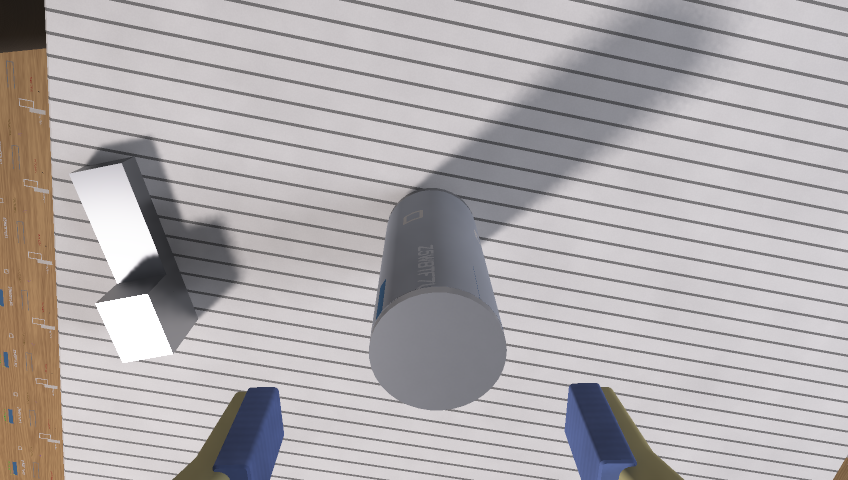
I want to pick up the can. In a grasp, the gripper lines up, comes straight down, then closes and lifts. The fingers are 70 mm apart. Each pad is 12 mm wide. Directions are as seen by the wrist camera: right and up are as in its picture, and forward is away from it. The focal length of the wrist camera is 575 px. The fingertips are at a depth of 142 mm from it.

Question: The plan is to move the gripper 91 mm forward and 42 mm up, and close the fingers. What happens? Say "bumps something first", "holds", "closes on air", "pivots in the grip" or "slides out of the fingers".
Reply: closes on air

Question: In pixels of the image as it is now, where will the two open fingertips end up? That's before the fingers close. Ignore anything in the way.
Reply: [337, 239] and [509, 237]
